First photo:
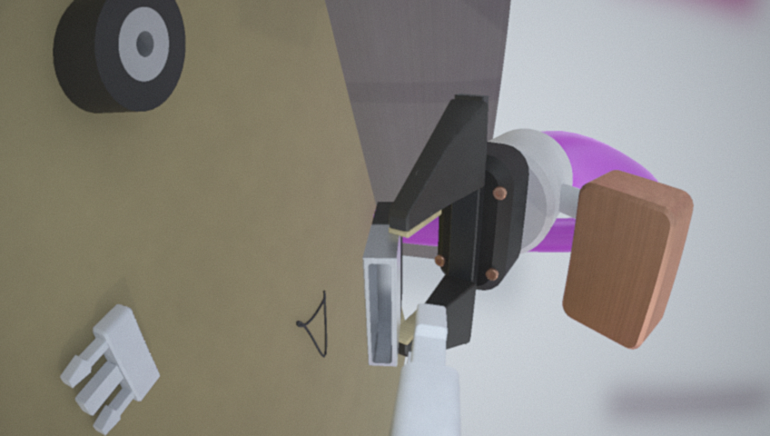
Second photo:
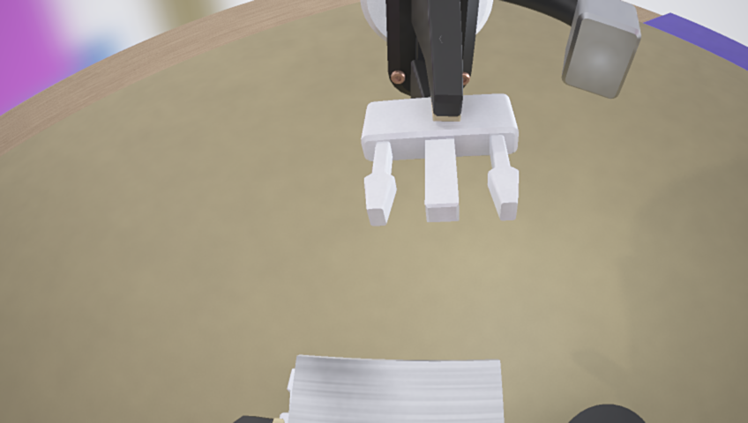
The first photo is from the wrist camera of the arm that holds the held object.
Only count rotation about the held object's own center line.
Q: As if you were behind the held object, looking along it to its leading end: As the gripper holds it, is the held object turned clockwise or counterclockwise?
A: clockwise
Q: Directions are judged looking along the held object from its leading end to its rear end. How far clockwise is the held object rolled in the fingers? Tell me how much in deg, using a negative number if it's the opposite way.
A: -7
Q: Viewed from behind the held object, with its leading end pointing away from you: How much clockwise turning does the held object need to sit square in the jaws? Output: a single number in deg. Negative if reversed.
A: -7
